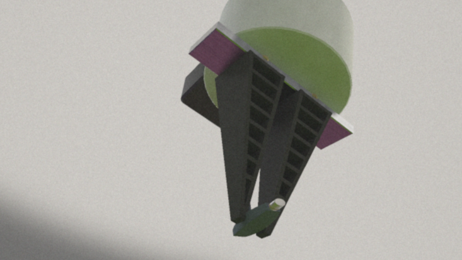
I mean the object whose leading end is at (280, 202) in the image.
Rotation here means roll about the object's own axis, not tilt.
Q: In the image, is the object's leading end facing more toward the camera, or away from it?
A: Toward

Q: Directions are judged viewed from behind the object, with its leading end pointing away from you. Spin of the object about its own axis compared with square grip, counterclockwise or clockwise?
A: Clockwise
